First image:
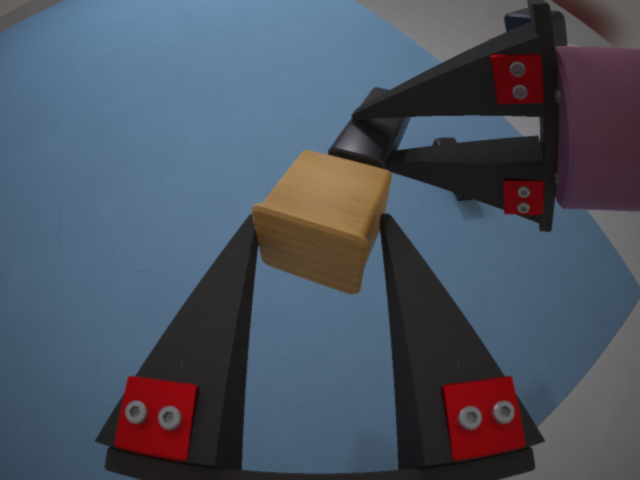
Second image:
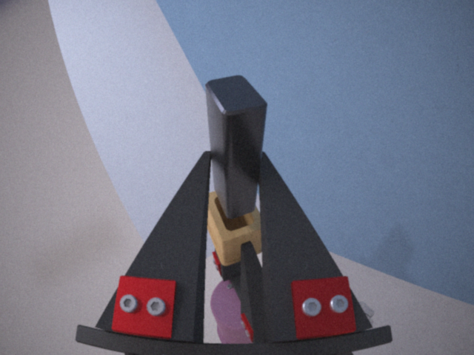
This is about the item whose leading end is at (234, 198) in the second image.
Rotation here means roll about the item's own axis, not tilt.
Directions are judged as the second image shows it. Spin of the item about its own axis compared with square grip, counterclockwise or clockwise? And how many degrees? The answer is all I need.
22° counterclockwise
